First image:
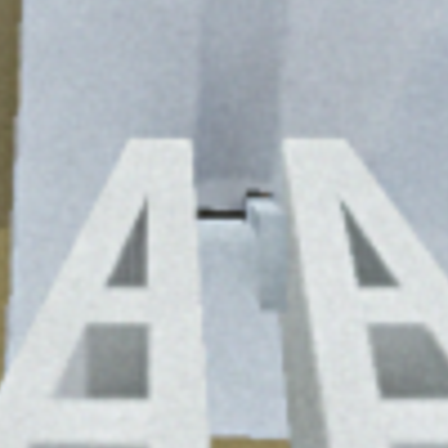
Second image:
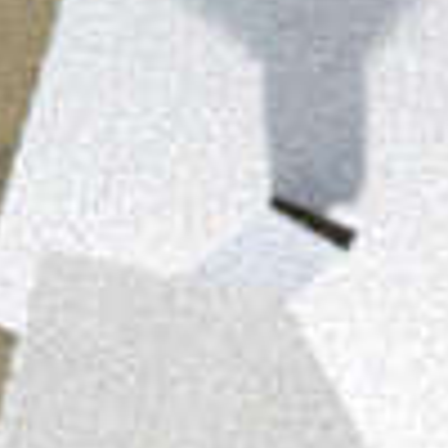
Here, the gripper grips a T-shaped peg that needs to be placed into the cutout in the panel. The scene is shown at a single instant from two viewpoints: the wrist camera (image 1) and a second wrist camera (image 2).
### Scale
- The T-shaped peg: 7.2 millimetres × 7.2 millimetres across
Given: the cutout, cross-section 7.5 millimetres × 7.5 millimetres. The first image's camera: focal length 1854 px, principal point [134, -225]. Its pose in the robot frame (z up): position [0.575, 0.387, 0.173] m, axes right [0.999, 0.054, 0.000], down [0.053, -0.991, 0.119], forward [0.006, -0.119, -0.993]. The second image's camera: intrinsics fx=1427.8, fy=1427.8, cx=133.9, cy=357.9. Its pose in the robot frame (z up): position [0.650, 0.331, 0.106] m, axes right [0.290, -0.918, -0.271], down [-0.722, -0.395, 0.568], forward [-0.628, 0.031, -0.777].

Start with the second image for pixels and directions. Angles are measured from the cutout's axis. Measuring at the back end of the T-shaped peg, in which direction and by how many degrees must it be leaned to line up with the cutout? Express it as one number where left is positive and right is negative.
-17.4°

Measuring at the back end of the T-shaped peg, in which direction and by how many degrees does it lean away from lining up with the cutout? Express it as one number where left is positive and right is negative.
+17.4°
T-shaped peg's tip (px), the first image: [229, 238]
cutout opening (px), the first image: [228, 229]
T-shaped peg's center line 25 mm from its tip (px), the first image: [237, 258]
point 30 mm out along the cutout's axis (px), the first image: [248, 370]
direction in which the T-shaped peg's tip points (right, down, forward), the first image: [0.02, 0.18, 0.98]
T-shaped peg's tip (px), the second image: [292, 265]
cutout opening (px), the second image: [298, 249]
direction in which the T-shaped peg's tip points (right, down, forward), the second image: [0.54, -0.45, 0.71]
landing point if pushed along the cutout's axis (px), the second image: [297, 250]
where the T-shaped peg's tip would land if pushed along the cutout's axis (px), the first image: [227, 229]
